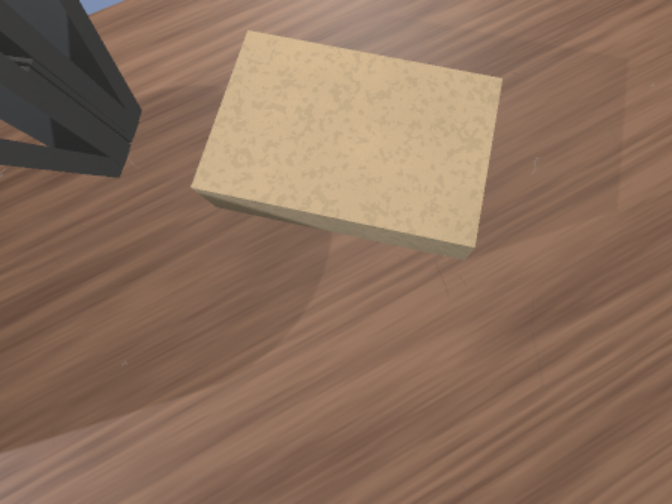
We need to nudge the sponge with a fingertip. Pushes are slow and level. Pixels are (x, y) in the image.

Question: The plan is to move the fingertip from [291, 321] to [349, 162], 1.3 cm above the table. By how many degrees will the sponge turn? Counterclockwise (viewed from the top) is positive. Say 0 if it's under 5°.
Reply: 0
